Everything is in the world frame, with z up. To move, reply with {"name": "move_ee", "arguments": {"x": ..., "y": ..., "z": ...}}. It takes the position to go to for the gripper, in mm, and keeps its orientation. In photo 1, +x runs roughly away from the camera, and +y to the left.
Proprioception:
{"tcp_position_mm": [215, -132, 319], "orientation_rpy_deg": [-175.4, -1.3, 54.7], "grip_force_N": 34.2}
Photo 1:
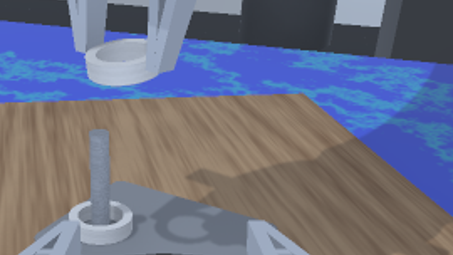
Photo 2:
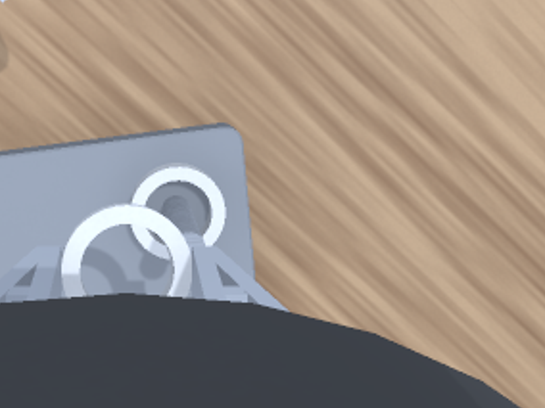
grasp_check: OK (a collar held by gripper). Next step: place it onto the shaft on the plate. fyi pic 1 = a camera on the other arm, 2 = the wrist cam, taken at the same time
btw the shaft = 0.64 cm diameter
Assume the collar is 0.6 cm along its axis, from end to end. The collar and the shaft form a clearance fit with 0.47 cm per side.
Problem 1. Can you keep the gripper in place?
{"name": "move_ee", "arguments": {"x": 215, "y": -132, "z": 319}}
